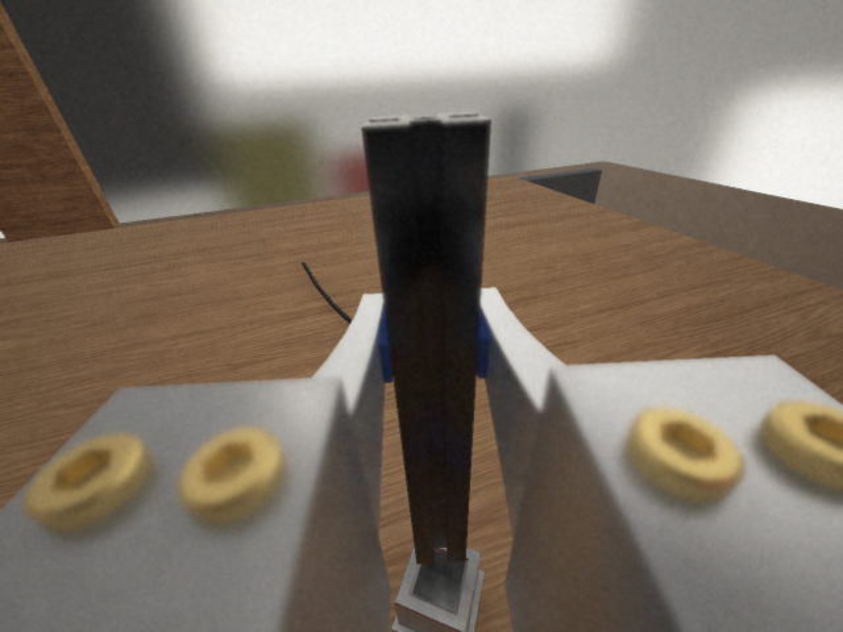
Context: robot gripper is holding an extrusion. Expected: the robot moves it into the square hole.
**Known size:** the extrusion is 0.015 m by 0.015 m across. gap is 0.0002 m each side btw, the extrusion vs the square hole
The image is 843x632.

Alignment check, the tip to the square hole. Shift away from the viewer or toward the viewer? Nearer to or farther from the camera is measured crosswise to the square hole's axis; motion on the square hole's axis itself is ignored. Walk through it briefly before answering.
Tip at (439, 536), square hole at (439, 576)
Gap along the axis ≈ 24.6 mm
Pushed straight in, it lands at (440, 569)
Its miss has a component of 6.9 px away from the viewer
Scale that way ≈ 3.26 px/mm
Offset = 6.9 / 3.26 = 2.1 mm
=> toward
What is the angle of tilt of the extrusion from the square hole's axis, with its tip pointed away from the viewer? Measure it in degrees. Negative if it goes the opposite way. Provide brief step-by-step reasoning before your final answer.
If it were straight, the extrusion would be seen about 24° from end-on
It's seen about 24° from end-on
Its rear end leans 24 - 24 = 0°
=> 0
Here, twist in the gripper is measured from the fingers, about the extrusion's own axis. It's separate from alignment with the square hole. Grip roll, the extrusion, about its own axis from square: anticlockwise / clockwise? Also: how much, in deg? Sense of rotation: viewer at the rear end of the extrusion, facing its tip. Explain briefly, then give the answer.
Across its tip, its midline runs from (416, 537) to (462, 535)
Square in the fingers, that would run from (416, 537) to (462, 535)
So it's rolled about 0°
=> 0 degrees
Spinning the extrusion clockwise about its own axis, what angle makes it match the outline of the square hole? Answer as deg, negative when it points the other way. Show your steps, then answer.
Across its tip, its midline runs from (416, 537) to (462, 535)
Matched to the square hole, that would run from (417, 528) to (462, 544)
So it's rolled about 21° anticlockwise
=> 21
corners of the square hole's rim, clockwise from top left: (426, 546), (465, 560), (454, 610), (411, 592)
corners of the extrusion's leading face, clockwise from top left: (416, 513), (460, 511), (465, 562), (416, 564)
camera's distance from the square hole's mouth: 15.4 cm
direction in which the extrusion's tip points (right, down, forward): [0.05, 0.83, 0.56]
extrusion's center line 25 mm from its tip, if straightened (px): (438, 493)
